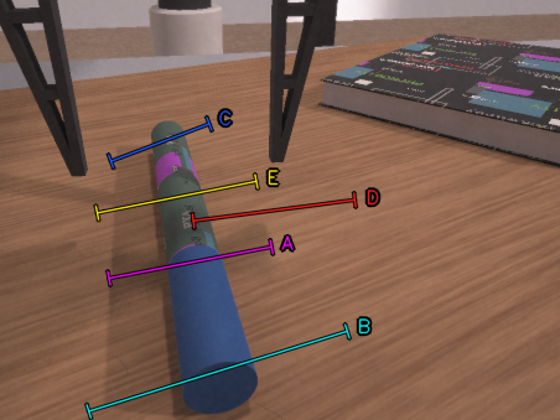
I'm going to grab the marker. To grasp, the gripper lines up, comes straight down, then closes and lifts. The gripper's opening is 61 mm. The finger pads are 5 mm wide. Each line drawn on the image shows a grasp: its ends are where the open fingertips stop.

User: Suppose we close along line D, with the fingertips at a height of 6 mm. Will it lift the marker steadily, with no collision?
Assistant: No.
